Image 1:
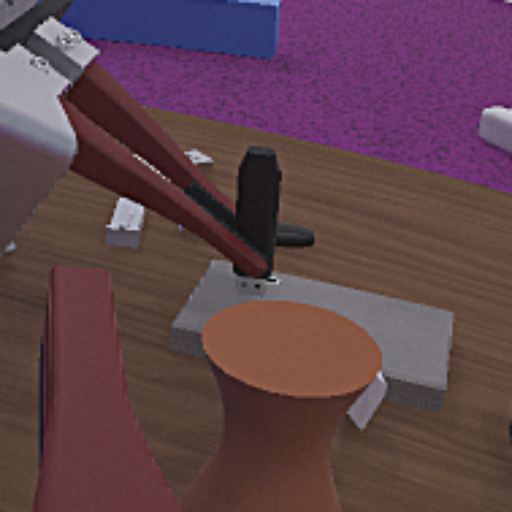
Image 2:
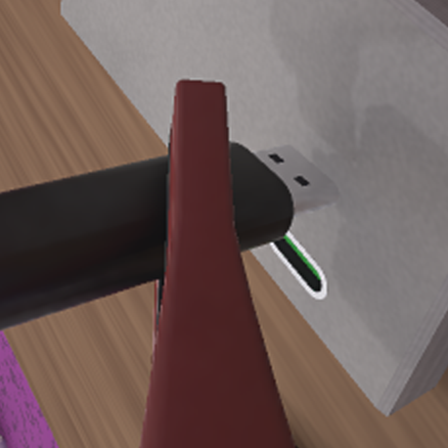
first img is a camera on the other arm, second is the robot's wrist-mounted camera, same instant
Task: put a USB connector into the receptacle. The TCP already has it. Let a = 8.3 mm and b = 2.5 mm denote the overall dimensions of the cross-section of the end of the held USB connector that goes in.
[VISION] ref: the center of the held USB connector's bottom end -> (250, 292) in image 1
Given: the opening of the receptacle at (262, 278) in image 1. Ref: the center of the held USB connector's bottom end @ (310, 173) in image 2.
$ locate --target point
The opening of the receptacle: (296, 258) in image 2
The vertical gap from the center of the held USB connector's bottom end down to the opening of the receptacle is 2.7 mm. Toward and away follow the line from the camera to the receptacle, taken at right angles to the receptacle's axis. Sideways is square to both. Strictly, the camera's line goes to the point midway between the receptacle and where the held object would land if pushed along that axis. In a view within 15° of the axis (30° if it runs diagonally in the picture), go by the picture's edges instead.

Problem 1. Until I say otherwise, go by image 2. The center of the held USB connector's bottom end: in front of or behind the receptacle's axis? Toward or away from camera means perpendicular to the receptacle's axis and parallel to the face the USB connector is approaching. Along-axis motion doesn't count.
in front
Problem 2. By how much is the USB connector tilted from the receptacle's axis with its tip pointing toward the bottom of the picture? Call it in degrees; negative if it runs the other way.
5
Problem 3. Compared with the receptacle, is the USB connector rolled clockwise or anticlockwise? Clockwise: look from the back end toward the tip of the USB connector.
anticlockwise
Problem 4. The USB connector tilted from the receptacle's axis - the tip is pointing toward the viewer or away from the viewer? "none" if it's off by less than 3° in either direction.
away
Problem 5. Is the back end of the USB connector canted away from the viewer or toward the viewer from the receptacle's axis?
toward
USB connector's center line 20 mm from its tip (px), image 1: (255, 231)
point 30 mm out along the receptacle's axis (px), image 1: (273, 181)
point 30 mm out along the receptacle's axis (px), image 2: (41, 378)
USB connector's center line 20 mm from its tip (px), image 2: (137, 220)
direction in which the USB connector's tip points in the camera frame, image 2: [0.79, -0.11, 0.60]
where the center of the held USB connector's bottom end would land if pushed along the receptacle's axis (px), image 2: (331, 164)
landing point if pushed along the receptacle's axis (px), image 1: (249, 301)
